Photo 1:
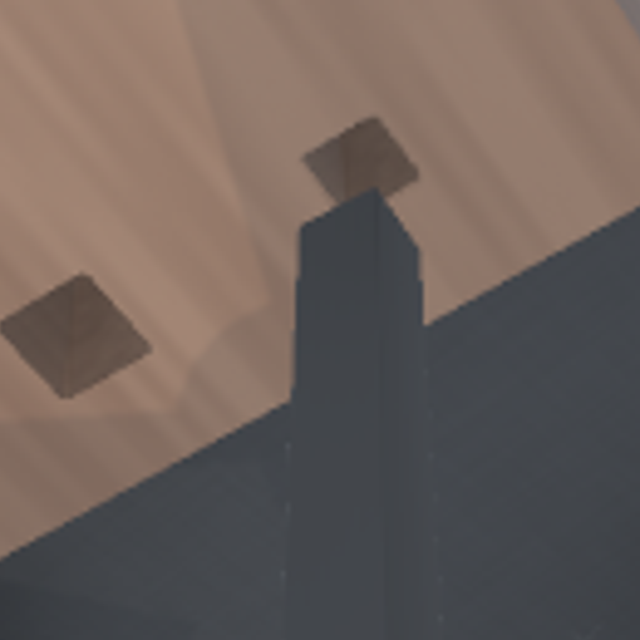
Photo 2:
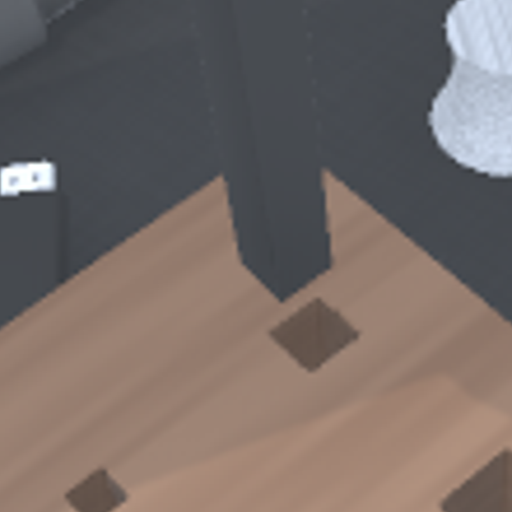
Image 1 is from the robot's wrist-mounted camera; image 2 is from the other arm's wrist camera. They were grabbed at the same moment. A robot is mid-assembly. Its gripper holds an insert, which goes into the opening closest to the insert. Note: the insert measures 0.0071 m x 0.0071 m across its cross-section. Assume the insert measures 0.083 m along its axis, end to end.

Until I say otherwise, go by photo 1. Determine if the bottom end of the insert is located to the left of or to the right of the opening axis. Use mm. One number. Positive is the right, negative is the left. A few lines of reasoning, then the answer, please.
Leading end at [360, 237], opening at [361, 170]
Gap along the axis ≈ 13.7 mm
Pushed straight in, it lands at [351, 149]
Its miss has a component of 8.0 px to the left
Scale that way ≈ 11.78 px/mm
Offset = 8.0 / 11.78 = 0.7 mm
So: -0.7

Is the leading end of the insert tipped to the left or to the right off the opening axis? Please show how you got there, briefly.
Leading end at [360, 237]
30 mm back along its center line: [361, 482]
If it were straight, that would be at [385, 485]
The difference has a component of 22.8 px to the left
At about 15.37 px/mm, that's 22.8 / 15.37 = 1.5 mm
Its rear end leans asin(1.5 / 30) = 3° that way, so its leading end points to the right
So: right

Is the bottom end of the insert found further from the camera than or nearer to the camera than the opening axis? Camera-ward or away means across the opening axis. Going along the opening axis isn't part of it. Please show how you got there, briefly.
Photo 1: leading end at [360, 237], opening at [361, 170]
Photo 2: leading end at [286, 265], opening at [313, 331]
Let g be the gap along the axis, d the offset away from photo 1's camera, and s the offset to the right in photo 1
s ≈ -0.7 mm
In photo 1 it looks 5.2 mm out along the axis: 0.51 g + 0.86 d = 5.2
In photo 2 it looks -2.0 mm across the axis (right is positive): 0.99 d - 0.12 s = -2.0
Solving: g = 13.7 mm, d = -2.1 mm
So: nearer

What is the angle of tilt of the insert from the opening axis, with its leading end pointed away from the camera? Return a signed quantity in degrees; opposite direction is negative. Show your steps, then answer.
Leading end at [360, 237]
30 mm back along its center line: [361, 482]
If it were straight, that would be at [385, 485]
The difference has a component of 5.4 px nearer to the camera
At about 11.67 px/mm, that's 5.4 / 11.67 = 0.5 mm
Its rear end leans asin(0.5 / 30) = 1° that way, so its leading end points further from the camera
So: 1

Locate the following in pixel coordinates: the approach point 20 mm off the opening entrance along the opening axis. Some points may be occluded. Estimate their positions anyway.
[375, 304]

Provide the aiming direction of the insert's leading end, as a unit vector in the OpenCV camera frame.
[-0.07, -0.51, 0.86]

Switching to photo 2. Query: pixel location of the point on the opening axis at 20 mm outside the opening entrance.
[300, 218]

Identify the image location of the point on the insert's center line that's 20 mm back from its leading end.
[268, 143]

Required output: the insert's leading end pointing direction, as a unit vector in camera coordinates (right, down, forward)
[-0.01, 0.46, 0.89]

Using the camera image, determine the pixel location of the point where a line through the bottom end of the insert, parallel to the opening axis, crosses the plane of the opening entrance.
[297, 340]
